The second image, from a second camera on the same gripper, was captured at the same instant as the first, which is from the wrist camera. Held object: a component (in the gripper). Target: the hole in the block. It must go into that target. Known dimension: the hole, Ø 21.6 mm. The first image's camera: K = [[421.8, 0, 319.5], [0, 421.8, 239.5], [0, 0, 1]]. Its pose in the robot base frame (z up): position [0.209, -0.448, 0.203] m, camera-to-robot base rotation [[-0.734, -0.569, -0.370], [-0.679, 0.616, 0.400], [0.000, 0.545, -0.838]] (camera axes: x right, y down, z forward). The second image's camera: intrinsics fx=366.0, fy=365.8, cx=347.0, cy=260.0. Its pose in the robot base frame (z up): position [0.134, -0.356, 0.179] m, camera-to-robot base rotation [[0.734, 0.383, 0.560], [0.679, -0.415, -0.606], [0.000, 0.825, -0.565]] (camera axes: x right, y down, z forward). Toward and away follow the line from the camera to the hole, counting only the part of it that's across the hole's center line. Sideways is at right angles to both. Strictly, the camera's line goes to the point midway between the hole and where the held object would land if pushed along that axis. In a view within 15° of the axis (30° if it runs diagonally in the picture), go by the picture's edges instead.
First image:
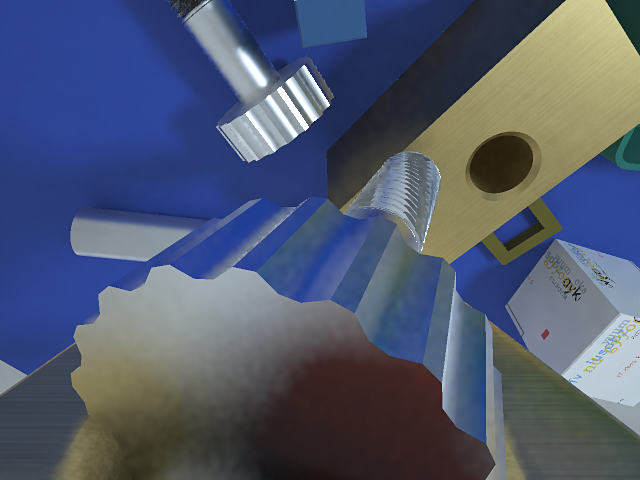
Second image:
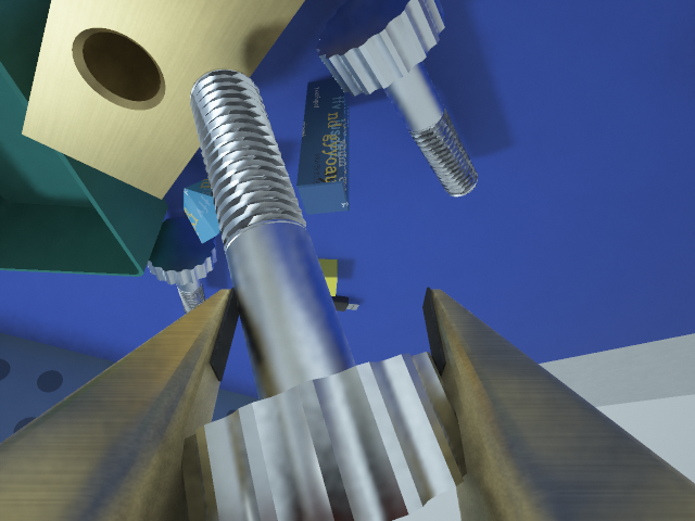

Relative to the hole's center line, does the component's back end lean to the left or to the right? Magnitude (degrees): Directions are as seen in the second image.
right, 19°
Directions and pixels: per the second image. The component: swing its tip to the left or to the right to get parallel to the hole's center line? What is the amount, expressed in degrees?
right, 19°
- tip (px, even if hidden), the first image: [409, 180]
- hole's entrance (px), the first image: [503, 167]
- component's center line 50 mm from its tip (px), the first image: [375, 245]
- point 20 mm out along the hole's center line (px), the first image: [527, 194]
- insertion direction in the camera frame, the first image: [0.00, -0.55, 0.84]
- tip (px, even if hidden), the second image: [225, 97]
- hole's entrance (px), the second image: [120, 72]
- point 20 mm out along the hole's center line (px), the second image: [95, 111]
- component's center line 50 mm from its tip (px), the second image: [266, 238]
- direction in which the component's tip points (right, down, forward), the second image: [-0.33, -0.84, 0.42]
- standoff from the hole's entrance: 12 mm
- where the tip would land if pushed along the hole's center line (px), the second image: [232, 75]
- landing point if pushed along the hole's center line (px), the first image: [403, 165]
